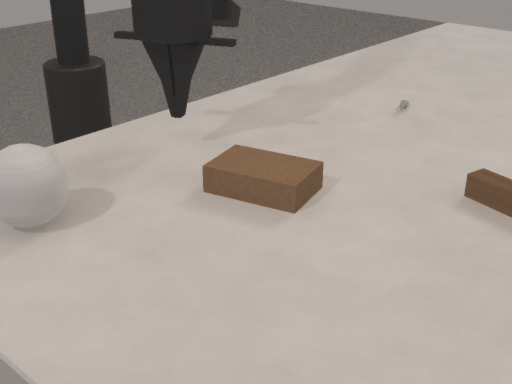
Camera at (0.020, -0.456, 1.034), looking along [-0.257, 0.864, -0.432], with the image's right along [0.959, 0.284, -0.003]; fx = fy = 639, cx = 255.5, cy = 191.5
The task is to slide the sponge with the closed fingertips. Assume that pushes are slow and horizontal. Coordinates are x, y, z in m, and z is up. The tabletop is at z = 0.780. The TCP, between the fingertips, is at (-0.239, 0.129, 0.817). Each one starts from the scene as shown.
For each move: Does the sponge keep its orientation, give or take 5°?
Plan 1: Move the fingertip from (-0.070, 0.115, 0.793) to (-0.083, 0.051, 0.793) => No
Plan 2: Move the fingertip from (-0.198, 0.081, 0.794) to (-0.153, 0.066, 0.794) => Yes
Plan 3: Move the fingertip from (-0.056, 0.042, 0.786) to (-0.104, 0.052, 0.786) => Yes
